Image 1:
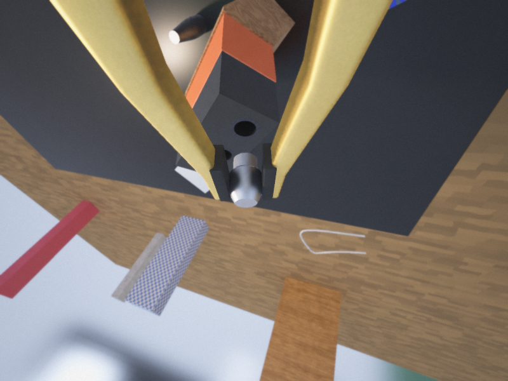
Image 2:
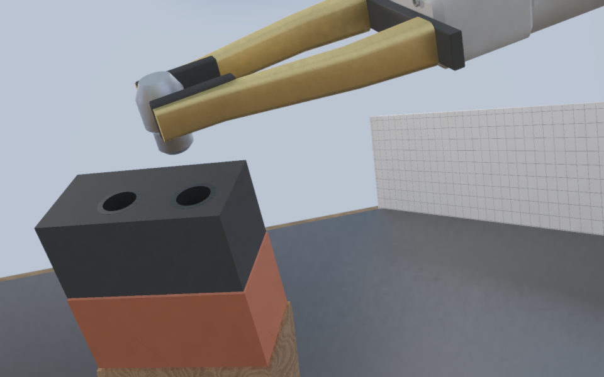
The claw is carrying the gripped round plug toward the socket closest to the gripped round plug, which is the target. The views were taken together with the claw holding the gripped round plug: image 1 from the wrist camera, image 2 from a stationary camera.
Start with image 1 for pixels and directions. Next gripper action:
It's lined up and straight, so push it straight in.
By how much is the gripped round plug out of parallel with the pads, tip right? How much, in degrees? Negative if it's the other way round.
-0.1
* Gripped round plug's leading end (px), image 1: [245, 157]
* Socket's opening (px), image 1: [245, 128]
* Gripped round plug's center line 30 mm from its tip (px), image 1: [245, 196]
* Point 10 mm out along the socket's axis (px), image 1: [245, 139]
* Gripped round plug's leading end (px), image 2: [177, 148]
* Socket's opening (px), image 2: [193, 195]
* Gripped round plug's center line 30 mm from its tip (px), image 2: [157, 87]
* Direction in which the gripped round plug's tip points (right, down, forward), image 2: [0.20, 0.84, 0.51]
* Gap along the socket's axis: 2.55 cm
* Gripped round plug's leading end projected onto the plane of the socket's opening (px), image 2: [193, 195]
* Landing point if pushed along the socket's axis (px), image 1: [245, 128]
